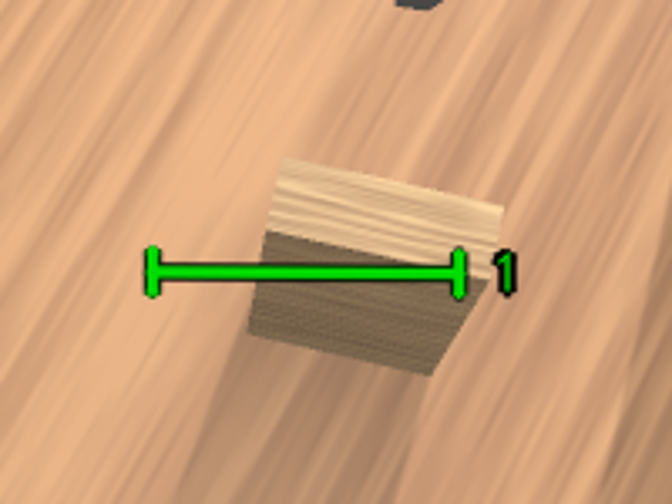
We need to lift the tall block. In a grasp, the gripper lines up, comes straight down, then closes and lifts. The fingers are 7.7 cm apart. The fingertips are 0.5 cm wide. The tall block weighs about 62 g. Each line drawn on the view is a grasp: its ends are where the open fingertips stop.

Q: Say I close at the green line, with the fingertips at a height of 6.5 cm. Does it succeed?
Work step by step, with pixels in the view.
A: Open fingertips: (152, 271) and (459, 273)
Way in: a finger hits the tall block at (487, 239).
Answer: No.
